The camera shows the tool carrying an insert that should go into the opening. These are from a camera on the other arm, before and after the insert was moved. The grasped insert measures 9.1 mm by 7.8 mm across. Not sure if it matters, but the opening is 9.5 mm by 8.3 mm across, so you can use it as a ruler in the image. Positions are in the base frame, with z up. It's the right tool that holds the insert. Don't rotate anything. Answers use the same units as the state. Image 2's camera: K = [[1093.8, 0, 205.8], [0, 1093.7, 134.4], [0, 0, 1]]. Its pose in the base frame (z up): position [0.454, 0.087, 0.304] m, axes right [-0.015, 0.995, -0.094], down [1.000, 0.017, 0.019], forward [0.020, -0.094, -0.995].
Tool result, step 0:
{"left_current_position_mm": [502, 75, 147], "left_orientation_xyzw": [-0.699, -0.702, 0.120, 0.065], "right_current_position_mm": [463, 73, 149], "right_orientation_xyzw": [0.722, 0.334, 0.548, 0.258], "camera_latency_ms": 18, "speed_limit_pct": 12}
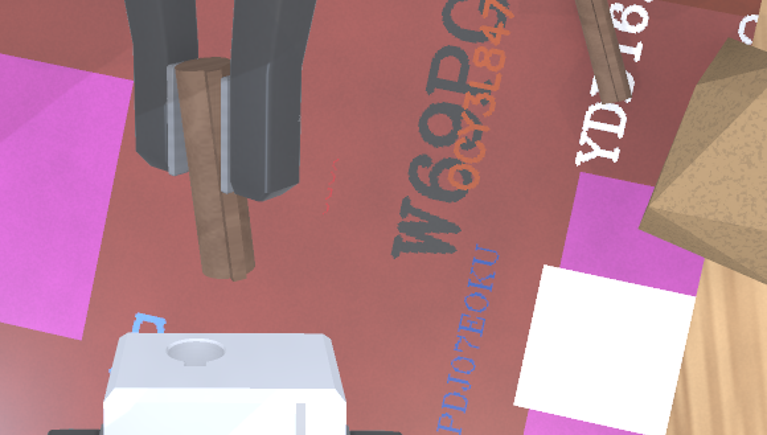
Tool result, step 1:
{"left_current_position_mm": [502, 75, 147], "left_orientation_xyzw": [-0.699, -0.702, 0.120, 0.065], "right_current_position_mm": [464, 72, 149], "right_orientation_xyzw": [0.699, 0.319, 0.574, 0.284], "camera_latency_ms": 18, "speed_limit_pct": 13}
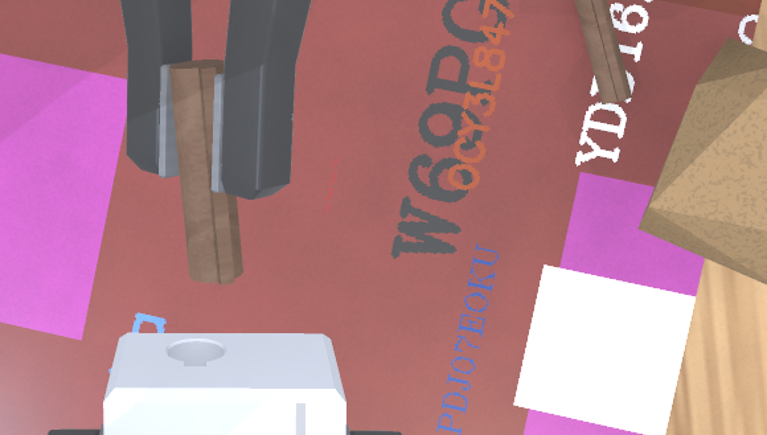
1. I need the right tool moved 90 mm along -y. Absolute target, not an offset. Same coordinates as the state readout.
[464, -18, 149]
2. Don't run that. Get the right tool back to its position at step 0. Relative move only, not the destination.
[-1, 1, 0]
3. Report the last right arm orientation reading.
[0.699, 0.319, 0.574, 0.284]
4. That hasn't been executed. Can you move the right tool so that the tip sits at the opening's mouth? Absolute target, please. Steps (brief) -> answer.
Now at [464, 72, 149]
Move by [12, -3, -2]
x: 464 + 12 = 476
y: 72 - 3 = 69
z: 149 - 2 = 147
Answer: [476, 69, 147]
